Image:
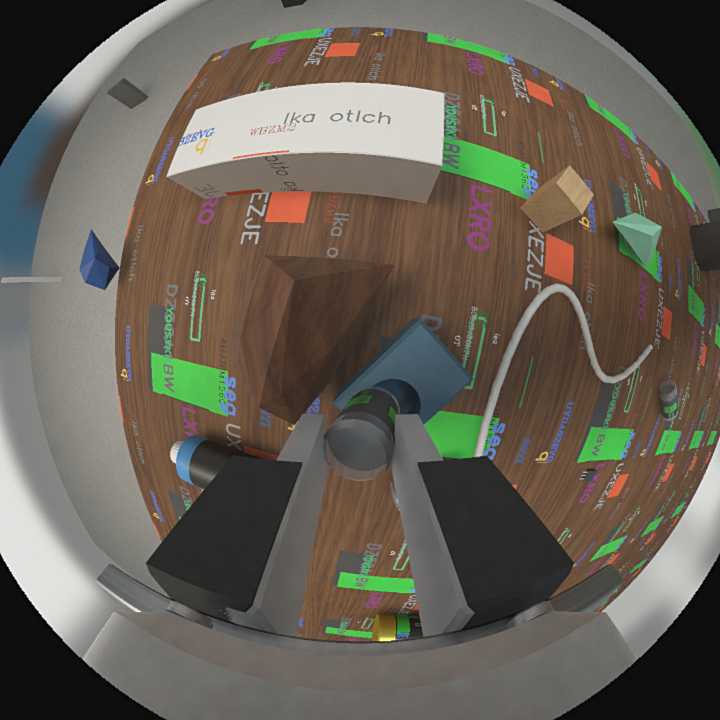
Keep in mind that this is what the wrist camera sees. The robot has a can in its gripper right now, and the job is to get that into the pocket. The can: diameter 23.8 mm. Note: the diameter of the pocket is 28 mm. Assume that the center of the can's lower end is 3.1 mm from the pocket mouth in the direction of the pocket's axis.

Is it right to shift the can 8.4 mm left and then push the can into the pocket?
Not yet. That move goes the wrong way. Tilt the can's rear end 8 deg right, pivoting on its leading end. Shift the can 8.4 mm right. Then guide it straight in.
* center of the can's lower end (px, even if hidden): (374, 409)
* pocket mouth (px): (392, 406)
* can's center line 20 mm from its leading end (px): (367, 426)
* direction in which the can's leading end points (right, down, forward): [0.20, -0.17, 0.96]
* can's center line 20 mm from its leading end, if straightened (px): (373, 427)
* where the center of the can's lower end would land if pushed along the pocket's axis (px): (374, 407)
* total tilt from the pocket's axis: 8 deg
